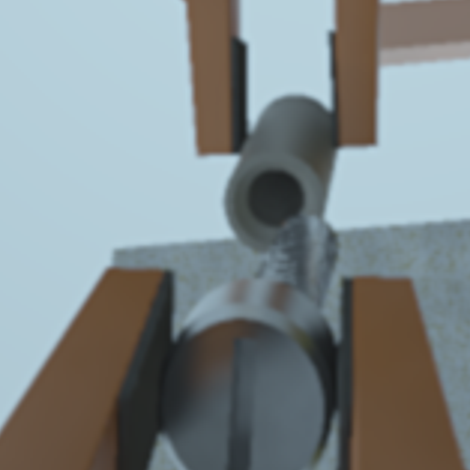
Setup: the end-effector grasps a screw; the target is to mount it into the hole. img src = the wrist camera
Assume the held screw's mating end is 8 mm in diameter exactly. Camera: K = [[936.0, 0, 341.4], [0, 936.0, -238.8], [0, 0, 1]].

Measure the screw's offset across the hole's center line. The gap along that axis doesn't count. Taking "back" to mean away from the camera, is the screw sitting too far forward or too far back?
too far forward

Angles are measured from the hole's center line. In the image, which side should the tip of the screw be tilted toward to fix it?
Left

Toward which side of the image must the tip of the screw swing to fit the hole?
Left

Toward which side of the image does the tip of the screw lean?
Right

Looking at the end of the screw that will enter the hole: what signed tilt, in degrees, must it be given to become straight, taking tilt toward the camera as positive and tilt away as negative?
7°

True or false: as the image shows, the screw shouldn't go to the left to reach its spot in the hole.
False
